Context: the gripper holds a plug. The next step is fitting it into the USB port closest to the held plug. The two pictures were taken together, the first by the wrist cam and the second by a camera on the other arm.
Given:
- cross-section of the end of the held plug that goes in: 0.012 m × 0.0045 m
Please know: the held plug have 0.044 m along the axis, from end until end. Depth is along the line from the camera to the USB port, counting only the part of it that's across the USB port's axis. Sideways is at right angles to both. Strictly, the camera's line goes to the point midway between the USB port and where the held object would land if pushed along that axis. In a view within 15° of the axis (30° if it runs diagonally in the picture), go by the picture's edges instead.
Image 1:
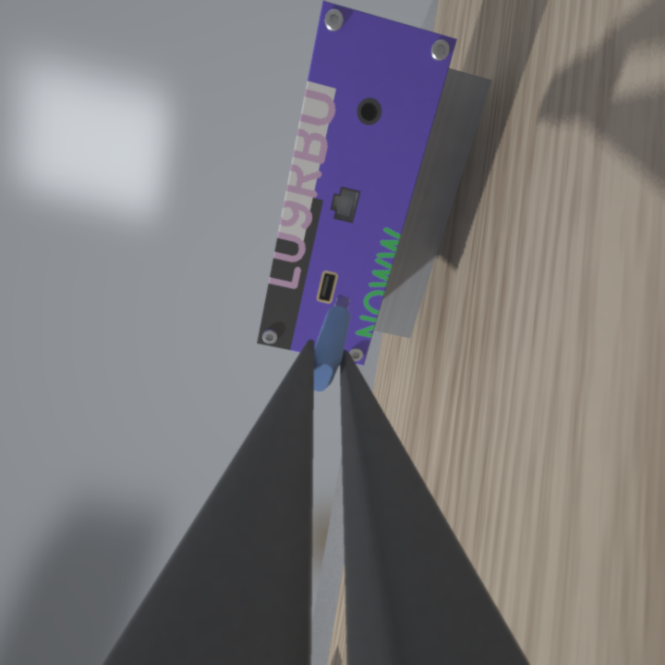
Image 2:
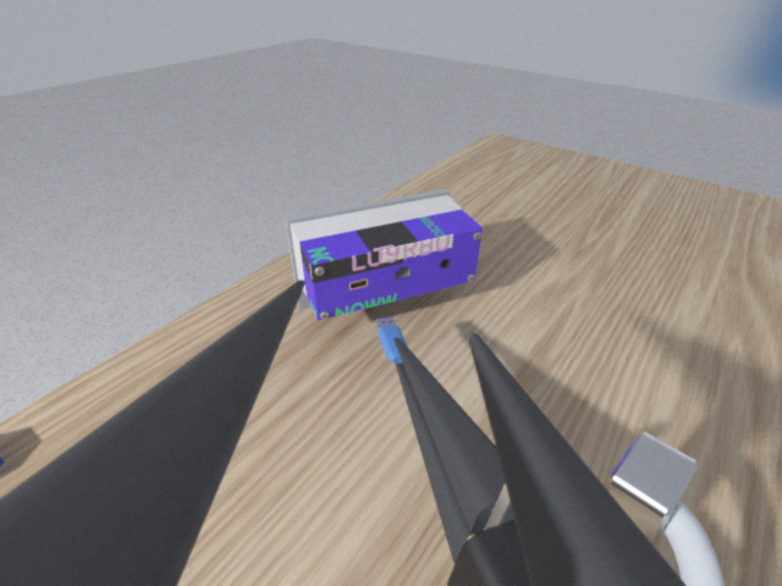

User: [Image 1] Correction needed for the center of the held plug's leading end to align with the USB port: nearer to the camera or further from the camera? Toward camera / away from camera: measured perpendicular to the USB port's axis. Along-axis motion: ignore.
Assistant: Further

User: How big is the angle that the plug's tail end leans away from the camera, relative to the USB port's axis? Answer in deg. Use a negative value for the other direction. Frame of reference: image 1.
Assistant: 6

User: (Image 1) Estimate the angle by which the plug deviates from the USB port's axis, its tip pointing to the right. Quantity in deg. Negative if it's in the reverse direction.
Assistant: 9

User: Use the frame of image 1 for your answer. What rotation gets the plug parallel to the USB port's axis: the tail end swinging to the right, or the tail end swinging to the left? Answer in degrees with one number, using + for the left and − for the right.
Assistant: -9

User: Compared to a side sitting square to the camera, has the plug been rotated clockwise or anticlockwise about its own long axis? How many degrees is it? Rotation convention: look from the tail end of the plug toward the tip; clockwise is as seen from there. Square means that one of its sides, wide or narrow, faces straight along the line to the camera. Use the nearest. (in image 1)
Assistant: 5° clockwise
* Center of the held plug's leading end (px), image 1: [339, 309]
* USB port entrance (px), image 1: [327, 287]
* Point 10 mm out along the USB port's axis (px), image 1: [327, 293]
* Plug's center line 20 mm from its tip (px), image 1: [331, 336]
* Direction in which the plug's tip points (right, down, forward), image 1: [0.13, -0.46, 0.88]
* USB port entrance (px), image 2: [358, 284]
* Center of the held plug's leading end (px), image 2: [384, 320]
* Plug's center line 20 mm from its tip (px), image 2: [391, 337]
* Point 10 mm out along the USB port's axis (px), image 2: [363, 291]
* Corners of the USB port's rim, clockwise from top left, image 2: [350, 283], [366, 279], [366, 285], [350, 289]
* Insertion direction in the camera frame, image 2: [-0.39, -0.57, 0.72]
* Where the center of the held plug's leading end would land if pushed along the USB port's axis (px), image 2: [364, 286]
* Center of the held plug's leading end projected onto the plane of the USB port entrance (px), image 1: [335, 279]

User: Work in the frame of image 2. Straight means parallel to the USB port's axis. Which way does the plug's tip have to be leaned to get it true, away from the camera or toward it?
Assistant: Toward
